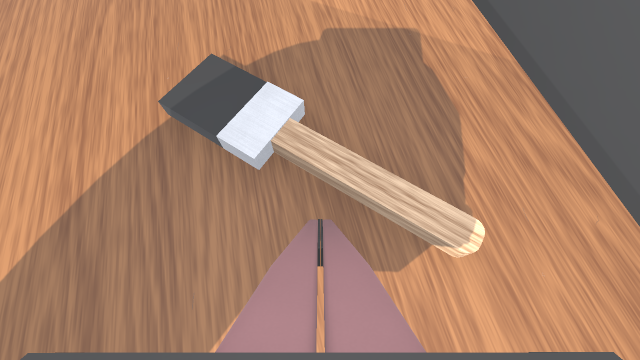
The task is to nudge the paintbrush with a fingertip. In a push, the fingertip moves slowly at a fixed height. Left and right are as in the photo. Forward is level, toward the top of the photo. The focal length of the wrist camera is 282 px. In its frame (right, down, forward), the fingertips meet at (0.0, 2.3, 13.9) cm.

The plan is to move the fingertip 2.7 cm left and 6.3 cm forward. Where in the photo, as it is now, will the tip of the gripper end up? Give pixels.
(273, 122)

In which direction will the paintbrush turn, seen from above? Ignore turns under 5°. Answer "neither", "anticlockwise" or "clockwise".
neither
